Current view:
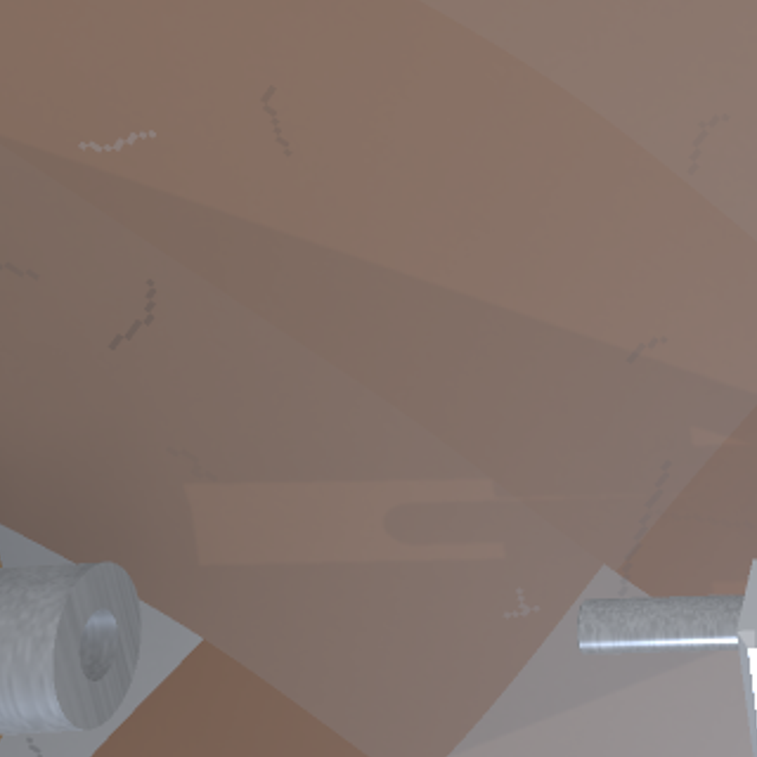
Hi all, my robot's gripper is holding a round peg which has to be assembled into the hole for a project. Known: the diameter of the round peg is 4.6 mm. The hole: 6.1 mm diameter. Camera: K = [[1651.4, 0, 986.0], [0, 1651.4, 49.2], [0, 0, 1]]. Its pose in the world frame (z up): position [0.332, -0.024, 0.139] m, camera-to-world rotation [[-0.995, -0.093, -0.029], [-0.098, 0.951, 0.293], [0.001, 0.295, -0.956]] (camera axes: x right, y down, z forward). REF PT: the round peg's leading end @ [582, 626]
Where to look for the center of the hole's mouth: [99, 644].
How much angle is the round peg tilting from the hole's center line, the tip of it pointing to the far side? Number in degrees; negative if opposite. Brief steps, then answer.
If it were straight, the round peg would be seen about 75° from end-on
It's seen about 76° from end-on
Its rear end leans 76 - 75 = 1° to the far side, so its tip points to the near side
Answer: -1

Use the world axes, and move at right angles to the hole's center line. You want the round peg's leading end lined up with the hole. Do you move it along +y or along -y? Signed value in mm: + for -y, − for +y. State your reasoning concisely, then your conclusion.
Move toward the bottom of the picture ≈ -0.7 mm, along [-0.13, 0.80, 0.58]
Move to the far side ≈ 2.5 mm, along [-0.09, 0.57, -0.81]
y: -0.7 × 0.8 + 2.5 × 0.57 = 0.9 mm
Answer: -0.9

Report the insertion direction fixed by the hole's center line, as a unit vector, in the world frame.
[0.99, 0.16, 0.00]

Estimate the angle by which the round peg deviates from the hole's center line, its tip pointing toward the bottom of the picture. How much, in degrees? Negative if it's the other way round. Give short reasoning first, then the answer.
Tip at [582, 626]
10 mm back along its center line: [697, 623]
If it were straight, that would be at [697, 620]
The difference has a component of 2.9 px toward the bottom of the picture
At about 12.17 px/mm, that's 2.9 / 12.17 = 0.2 mm
Its rear end leans asin(0.2 / 10) = 1° that way, so its tip points toward the top of the picture
Answer: -1

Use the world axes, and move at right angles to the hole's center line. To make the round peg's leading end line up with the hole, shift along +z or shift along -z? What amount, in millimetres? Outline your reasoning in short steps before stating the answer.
Move toward the bottom of the picture ≈ -0.7 mm, along [-0.13, 0.80, 0.58]
Move to the far side ≈ 2.5 mm, along [-0.09, 0.57, -0.81]
z: -0.7 × 0.58 + 2.5 × -0.81 = -2.4 mm
Answer: -z, 2.4 mm

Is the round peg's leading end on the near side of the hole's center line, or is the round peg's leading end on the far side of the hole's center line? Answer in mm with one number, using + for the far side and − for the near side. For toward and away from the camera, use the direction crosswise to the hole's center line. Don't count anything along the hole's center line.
-2.5

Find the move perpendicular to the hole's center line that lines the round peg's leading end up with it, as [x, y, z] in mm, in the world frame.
[-0.1, 0.9, -2.5]
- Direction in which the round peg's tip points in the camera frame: [-1.00, 0.03, 0.01]
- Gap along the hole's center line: 44.0 mm
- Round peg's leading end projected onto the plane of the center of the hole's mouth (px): [82, 654]
